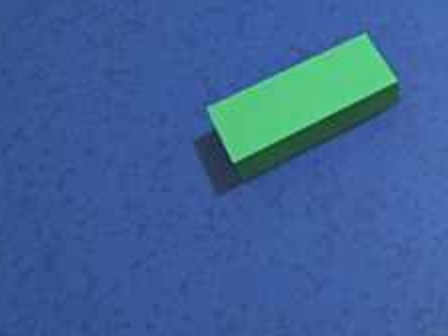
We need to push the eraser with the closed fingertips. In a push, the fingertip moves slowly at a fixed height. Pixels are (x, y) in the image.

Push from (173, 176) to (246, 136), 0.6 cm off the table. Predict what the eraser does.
It slides along with almost no turn.
